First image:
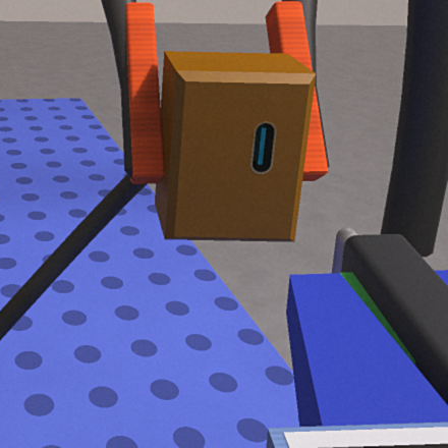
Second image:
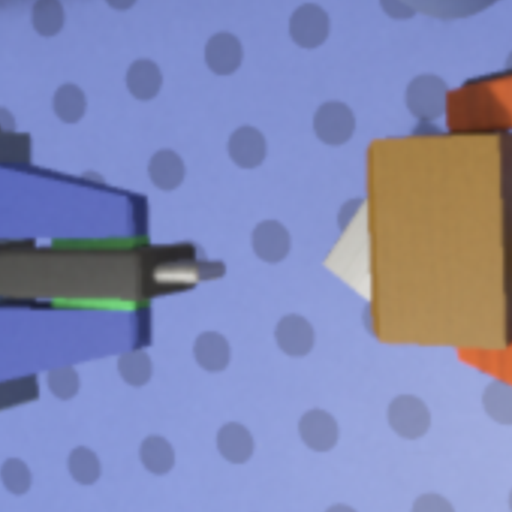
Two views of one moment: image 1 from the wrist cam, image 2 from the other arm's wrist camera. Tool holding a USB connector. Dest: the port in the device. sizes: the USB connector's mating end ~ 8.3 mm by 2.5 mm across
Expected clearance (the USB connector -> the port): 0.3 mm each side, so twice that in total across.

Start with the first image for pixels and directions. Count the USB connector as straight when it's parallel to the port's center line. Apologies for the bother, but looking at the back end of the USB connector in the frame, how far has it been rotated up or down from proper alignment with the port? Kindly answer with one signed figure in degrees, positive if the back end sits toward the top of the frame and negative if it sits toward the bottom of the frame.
-3.1°
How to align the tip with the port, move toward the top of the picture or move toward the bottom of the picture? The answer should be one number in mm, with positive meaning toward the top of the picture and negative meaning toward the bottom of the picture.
3.5
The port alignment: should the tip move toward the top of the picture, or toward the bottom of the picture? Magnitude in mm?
Up, 3.5 mm
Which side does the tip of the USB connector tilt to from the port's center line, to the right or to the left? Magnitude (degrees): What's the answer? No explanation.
Left, 0.8°
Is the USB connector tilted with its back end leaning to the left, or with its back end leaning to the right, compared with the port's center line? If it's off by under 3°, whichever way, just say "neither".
neither
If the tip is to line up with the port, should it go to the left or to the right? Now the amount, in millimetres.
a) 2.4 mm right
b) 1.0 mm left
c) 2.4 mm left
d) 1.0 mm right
c
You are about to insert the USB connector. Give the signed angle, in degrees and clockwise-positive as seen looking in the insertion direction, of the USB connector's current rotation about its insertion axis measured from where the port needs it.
-2.6°
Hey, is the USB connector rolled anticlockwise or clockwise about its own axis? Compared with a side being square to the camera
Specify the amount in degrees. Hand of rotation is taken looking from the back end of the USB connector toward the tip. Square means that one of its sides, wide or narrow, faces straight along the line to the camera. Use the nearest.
Clockwise, 35.6°
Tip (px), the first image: [342, 254]
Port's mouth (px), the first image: [263, 147]
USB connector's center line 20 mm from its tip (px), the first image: [421, 365]
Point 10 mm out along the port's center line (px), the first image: [281, 171]
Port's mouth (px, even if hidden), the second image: [400, 259]
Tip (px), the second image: [212, 271]
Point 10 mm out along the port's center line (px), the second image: [327, 258]
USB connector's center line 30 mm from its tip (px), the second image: [43, 269]
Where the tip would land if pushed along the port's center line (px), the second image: [409, 275]
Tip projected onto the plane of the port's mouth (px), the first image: [275, 166]
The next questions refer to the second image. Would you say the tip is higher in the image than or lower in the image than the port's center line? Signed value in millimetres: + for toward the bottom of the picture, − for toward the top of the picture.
2.0
